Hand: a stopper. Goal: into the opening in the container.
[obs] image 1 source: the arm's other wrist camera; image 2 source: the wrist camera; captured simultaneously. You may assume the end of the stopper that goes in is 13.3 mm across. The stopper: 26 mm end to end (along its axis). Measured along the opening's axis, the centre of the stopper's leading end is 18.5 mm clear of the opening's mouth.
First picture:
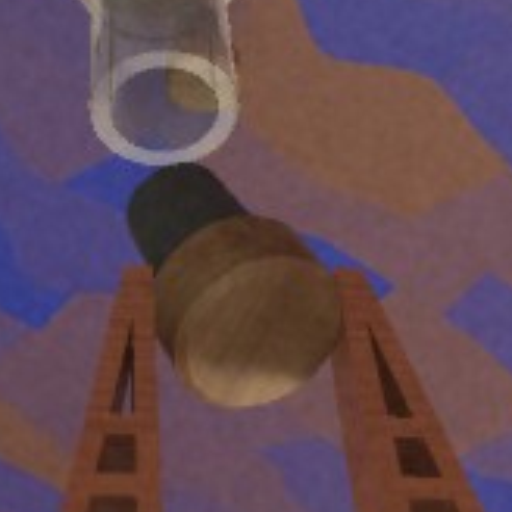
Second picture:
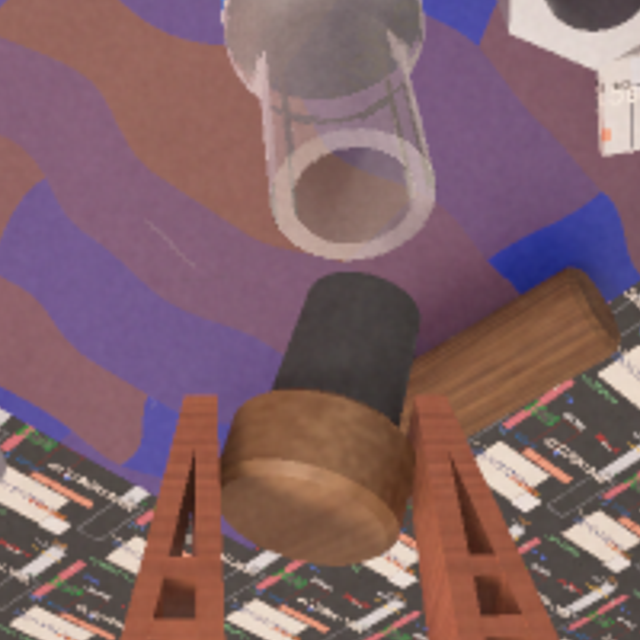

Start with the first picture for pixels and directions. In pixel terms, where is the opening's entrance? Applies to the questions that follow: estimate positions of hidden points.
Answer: (163, 110)
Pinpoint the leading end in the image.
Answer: (175, 208)
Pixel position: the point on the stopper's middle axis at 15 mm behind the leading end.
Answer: (223, 279)
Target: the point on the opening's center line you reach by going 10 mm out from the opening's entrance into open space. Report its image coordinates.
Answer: (166, 162)
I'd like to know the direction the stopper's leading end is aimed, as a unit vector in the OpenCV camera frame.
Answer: [-0.28, -0.46, 0.84]
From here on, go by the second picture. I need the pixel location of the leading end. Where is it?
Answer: (363, 309)
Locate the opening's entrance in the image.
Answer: (353, 196)
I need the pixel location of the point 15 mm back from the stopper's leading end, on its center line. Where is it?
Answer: (329, 427)
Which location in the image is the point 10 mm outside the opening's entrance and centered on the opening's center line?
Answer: (362, 253)
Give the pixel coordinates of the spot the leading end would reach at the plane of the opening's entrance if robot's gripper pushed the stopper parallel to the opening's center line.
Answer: (346, 199)
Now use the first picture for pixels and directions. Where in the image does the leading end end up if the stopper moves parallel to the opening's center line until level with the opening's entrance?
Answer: (169, 108)
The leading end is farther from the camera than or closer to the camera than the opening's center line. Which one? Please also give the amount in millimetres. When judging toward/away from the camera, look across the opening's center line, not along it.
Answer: 0.3 mm closer
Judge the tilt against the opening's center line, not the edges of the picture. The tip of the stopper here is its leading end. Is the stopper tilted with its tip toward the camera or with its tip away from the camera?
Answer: It's tilted 10.2° with its tip away from the camera.
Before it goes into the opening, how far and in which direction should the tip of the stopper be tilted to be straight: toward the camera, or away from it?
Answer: 10.2° toward the camera
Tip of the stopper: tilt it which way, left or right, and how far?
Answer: 18.3° to the right
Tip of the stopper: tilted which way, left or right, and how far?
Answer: 18.3° to the left
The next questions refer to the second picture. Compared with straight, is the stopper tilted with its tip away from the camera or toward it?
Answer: It's tilted with its tip toward the camera.
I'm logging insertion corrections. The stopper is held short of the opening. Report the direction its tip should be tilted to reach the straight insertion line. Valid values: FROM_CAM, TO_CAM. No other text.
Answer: FROM_CAM
